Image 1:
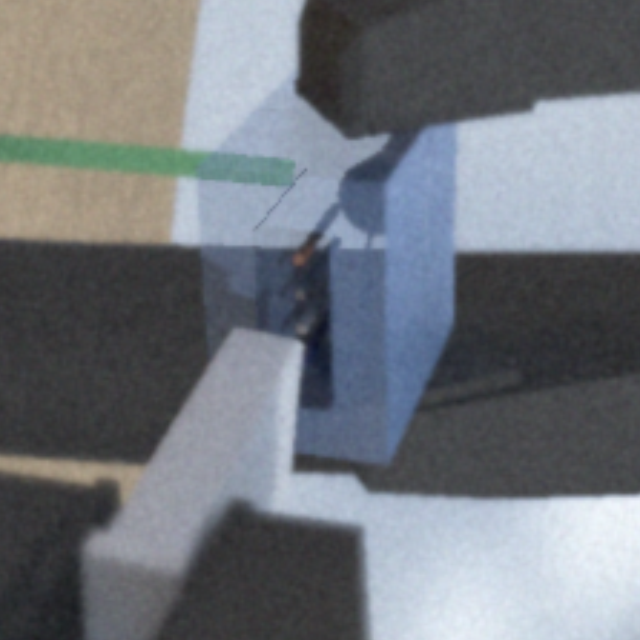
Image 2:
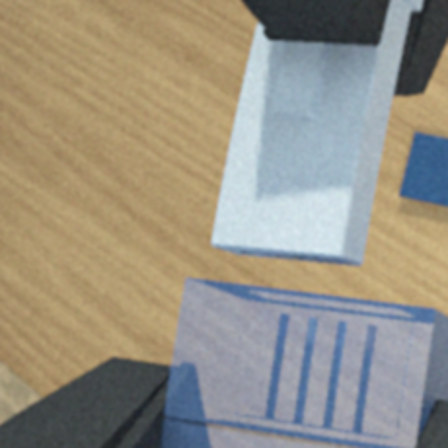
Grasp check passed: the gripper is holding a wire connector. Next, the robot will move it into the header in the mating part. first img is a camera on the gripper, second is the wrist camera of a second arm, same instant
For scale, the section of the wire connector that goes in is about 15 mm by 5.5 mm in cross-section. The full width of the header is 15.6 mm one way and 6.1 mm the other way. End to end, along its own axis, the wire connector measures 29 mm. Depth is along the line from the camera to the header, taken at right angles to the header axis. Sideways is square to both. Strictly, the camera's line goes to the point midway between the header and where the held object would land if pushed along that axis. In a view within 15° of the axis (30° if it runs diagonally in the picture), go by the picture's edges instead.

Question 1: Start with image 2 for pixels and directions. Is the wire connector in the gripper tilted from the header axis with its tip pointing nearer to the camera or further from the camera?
further

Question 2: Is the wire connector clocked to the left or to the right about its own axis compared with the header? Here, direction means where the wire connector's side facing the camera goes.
left

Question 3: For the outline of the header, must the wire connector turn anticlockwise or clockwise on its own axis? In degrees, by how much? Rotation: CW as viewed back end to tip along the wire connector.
8° anticlockwise

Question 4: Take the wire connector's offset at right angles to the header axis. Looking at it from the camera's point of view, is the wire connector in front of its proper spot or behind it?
behind

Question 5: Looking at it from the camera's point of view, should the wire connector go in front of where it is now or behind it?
front

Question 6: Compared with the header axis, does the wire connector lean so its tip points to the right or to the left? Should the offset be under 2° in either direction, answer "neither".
neither

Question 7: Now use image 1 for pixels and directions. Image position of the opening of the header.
[294, 321]

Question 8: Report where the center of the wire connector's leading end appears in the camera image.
[261, 415]

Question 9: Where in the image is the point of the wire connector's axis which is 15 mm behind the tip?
[200, 531]

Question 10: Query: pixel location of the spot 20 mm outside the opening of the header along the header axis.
[201, 463]

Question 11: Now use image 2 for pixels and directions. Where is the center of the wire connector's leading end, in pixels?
[285, 256]

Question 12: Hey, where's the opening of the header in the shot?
[330, 303]

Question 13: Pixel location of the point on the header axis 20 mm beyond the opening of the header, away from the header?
[369, 102]

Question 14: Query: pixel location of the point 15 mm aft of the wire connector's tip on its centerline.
[312, 109]

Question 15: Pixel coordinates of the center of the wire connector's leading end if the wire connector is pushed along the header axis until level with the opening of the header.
[277, 298]

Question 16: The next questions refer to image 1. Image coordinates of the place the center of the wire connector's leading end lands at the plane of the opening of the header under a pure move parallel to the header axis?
[278, 388]

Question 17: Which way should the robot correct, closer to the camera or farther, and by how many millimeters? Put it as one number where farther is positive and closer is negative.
-6.1 mm

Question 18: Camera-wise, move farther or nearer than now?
Nearer
